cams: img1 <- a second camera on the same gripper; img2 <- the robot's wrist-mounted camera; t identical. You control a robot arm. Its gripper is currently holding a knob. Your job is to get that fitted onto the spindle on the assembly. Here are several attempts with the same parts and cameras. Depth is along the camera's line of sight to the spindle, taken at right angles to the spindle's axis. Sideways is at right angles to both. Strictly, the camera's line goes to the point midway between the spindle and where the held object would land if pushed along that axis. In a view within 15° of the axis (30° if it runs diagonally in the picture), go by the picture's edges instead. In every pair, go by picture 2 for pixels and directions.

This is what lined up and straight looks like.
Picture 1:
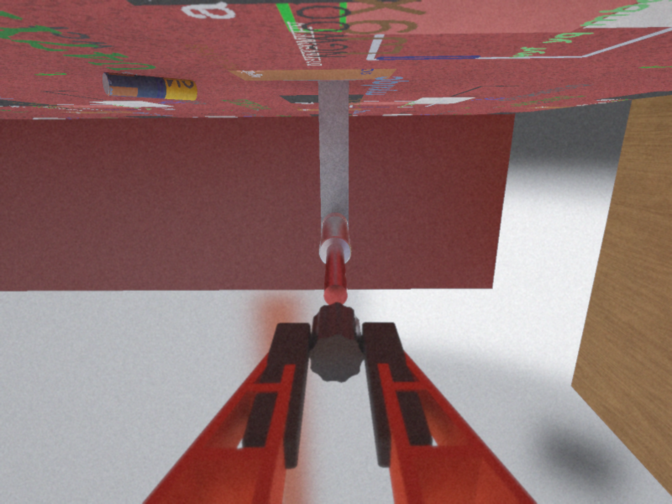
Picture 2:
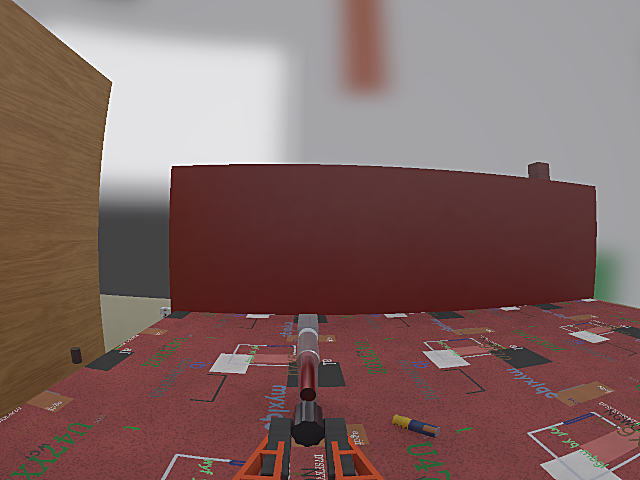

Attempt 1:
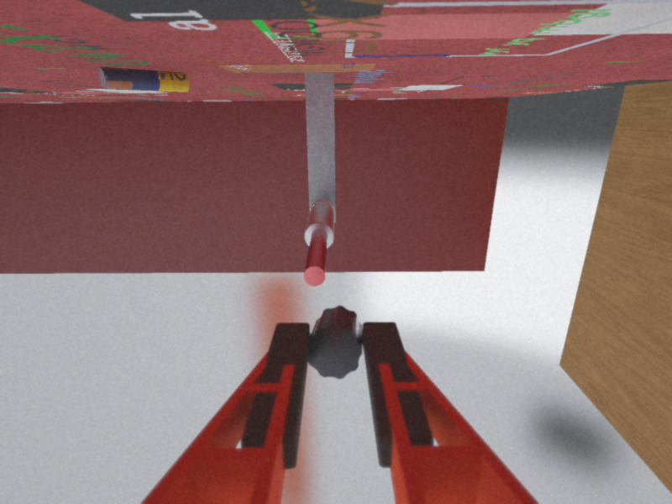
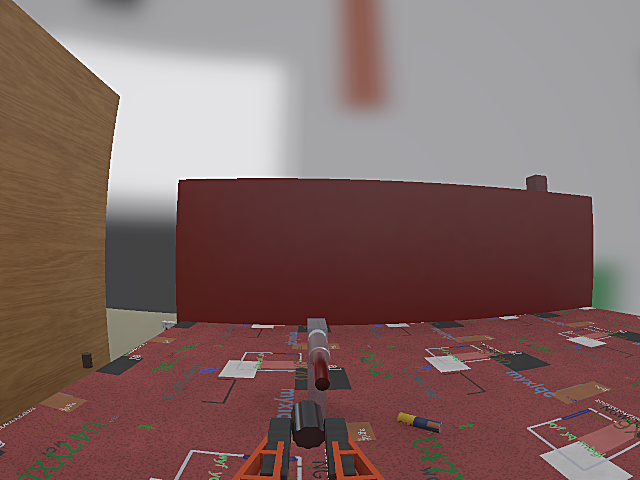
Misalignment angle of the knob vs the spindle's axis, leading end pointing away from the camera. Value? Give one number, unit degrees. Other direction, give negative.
-13
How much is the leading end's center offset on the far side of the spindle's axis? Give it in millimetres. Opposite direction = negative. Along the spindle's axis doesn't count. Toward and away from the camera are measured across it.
-1
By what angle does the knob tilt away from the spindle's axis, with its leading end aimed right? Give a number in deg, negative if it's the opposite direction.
-4
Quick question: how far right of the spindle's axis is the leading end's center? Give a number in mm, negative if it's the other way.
-9
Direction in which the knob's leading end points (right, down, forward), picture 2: [-0.10, -0.20, 0.97]
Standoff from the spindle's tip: 38 mm

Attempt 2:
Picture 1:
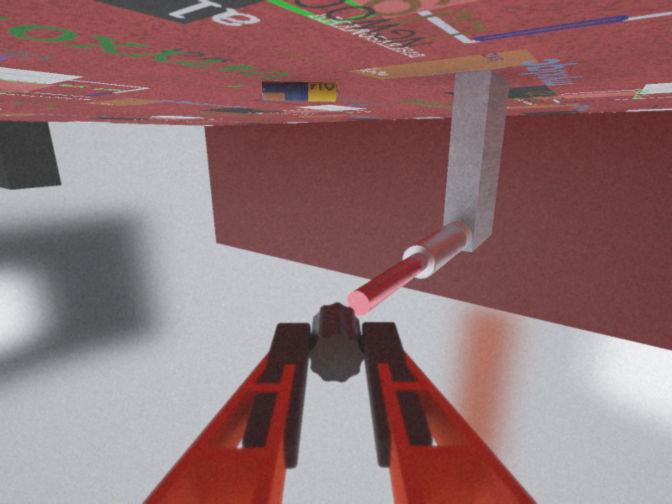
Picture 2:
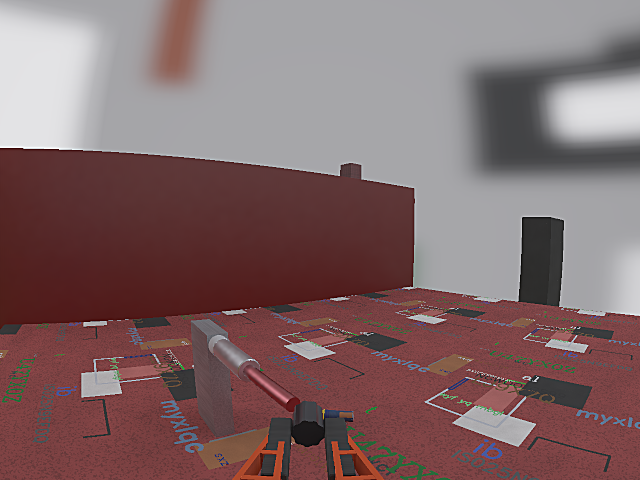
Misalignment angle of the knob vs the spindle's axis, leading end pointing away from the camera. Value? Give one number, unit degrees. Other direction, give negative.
26
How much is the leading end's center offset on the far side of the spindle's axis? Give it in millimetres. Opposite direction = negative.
-1
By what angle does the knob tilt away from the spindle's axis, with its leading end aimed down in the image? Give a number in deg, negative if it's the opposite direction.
-23
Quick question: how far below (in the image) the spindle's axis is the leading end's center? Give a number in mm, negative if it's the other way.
-1
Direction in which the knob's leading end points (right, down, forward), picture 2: [-0.03, -0.01, 1.00]
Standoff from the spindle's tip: 14 mm

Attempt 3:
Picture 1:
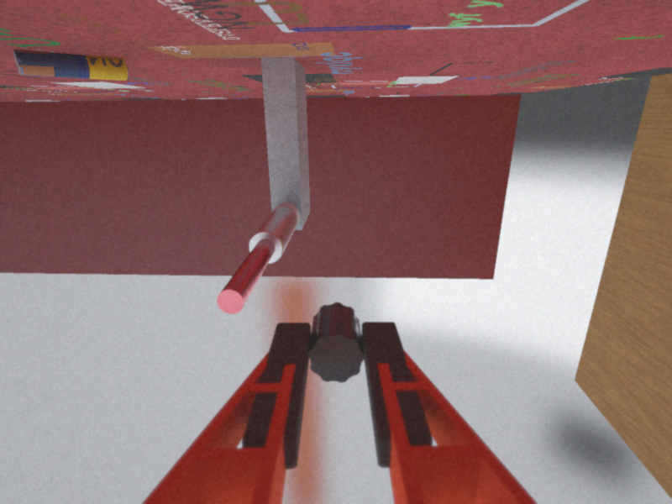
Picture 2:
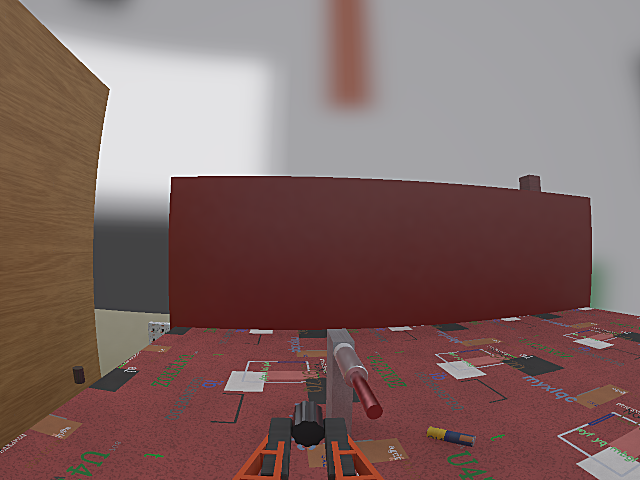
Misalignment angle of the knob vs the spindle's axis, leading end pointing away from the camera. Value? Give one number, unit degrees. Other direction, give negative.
-2
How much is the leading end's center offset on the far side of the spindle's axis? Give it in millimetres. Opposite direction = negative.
-14
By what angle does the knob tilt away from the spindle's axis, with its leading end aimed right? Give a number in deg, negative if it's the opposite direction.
3
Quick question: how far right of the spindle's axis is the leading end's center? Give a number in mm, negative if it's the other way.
-32
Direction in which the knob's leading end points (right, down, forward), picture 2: [-0.03, -0.01, 1.00]
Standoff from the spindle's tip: 5 mm

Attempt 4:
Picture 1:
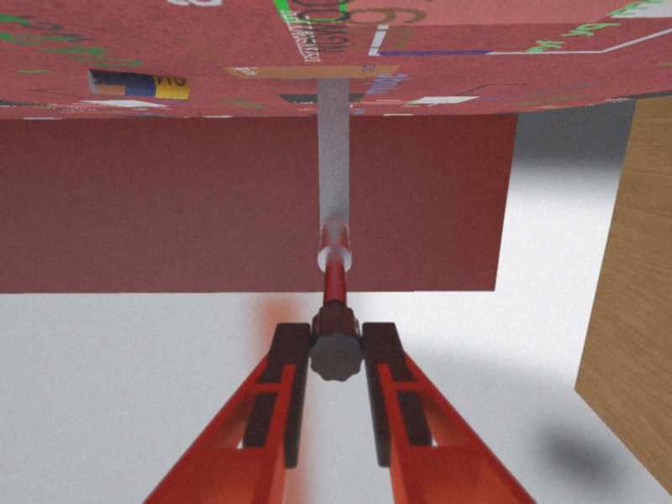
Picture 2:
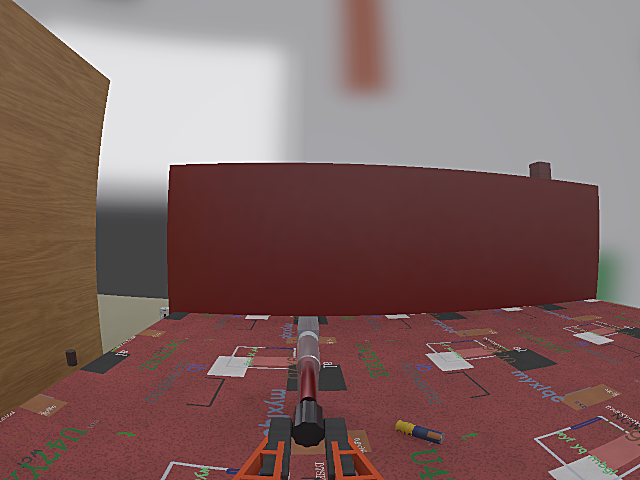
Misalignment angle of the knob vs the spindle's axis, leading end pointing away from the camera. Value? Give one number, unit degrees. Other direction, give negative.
-2
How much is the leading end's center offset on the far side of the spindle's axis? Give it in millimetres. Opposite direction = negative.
0
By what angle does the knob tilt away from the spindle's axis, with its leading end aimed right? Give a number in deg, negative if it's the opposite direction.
1
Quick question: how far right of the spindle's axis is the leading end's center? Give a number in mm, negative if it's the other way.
0
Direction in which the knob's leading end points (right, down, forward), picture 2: [-0.02, -0.05, 1.00]
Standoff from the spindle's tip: 9 mm

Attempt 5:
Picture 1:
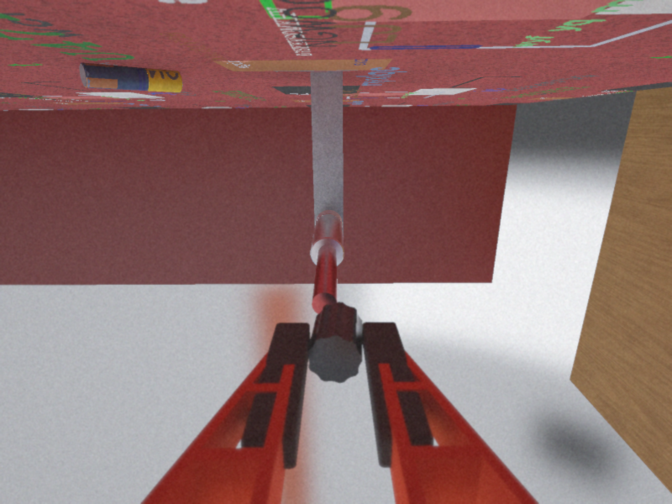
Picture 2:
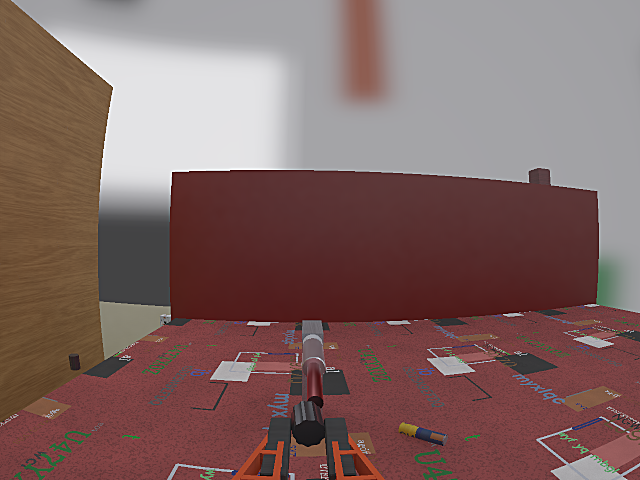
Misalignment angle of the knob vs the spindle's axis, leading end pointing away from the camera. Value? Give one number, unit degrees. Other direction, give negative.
0
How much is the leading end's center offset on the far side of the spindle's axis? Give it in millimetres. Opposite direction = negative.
0
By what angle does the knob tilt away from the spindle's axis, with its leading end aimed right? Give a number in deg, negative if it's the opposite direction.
-4
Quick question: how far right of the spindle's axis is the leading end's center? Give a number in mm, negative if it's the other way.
-5
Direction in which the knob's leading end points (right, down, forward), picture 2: [-0.11, 0.01, 0.99]
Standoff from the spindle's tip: 12 mm
